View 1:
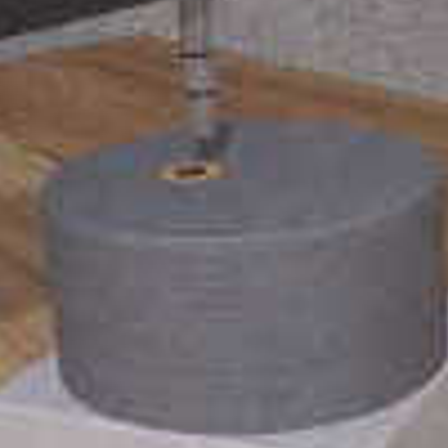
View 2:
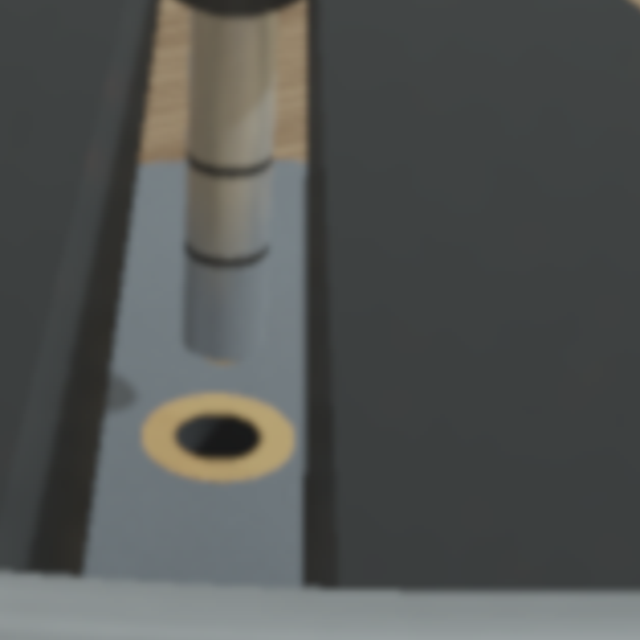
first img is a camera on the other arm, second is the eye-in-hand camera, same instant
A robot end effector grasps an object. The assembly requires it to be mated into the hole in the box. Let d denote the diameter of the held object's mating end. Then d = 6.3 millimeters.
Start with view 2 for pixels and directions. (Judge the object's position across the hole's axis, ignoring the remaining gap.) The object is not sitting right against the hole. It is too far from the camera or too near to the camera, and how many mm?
Too far from the camera, by 3.0 mm.
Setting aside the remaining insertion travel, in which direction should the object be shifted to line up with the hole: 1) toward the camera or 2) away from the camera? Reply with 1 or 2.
1
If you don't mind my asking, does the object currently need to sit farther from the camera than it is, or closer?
closer
